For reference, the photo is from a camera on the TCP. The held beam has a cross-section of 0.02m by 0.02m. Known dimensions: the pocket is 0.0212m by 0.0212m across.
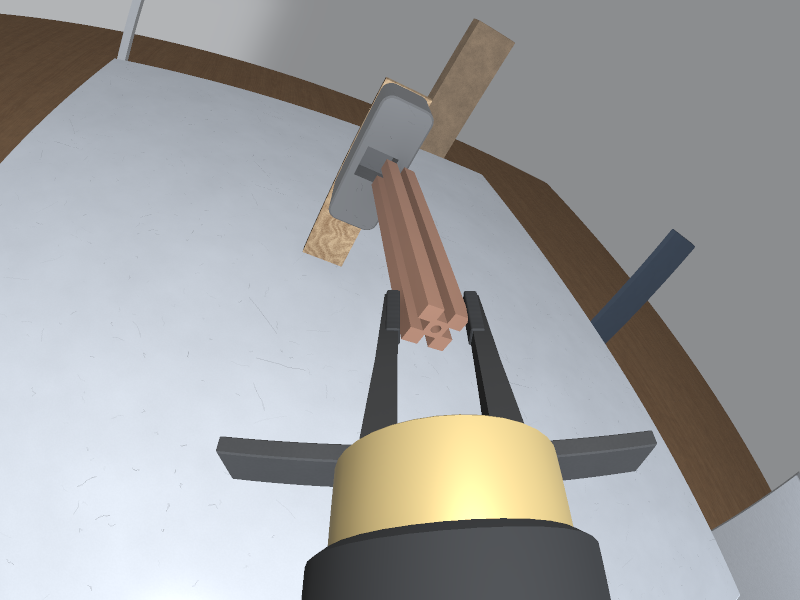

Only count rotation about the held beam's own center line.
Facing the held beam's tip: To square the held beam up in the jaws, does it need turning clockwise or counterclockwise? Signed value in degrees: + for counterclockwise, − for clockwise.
-29.5
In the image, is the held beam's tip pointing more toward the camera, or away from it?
away
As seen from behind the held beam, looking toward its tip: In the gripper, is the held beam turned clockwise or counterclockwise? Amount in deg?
clockwise, 29.5°
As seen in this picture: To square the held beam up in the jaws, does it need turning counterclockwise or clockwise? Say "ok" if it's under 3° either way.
counterclockwise
